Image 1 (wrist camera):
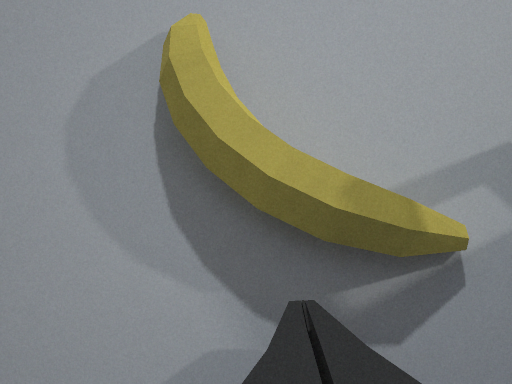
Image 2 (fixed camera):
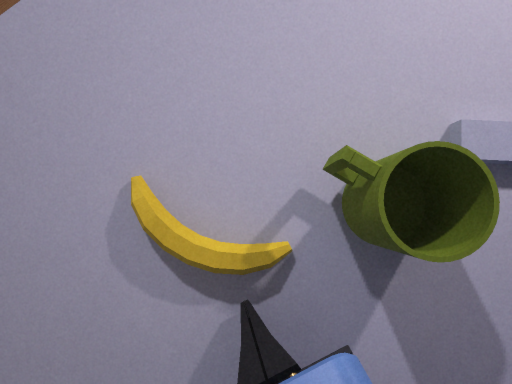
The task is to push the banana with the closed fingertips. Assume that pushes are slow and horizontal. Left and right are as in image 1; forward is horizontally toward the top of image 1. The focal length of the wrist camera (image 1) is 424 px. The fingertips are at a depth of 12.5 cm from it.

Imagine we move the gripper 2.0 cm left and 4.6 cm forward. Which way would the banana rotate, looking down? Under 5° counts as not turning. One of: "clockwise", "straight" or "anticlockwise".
straight

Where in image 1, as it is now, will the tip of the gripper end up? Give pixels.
(238, 179)

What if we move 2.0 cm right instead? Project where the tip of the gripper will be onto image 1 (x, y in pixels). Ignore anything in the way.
(368, 310)
